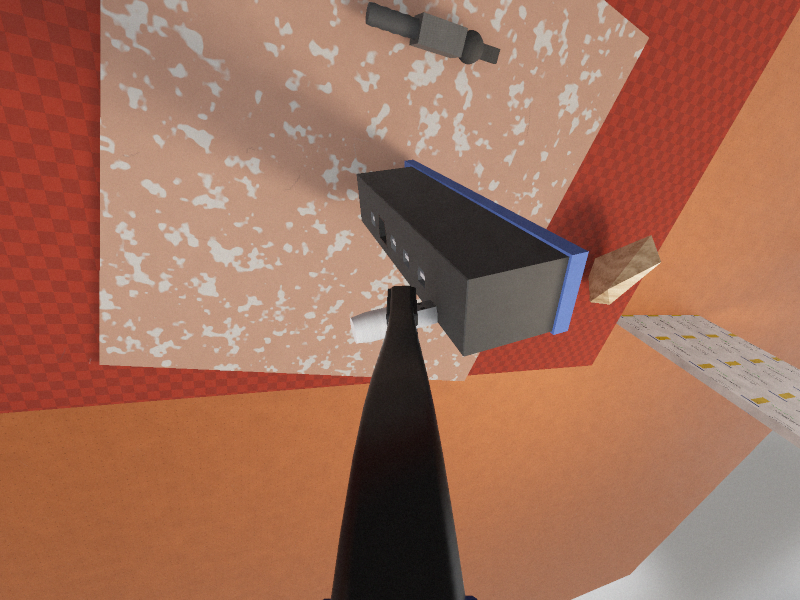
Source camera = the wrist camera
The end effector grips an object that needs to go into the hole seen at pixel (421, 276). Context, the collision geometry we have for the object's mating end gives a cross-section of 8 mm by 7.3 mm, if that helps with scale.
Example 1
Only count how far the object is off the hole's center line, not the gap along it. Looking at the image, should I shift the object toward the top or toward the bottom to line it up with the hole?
Shift it toward the top of the image.

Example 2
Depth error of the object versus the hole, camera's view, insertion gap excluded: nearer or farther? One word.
nearer
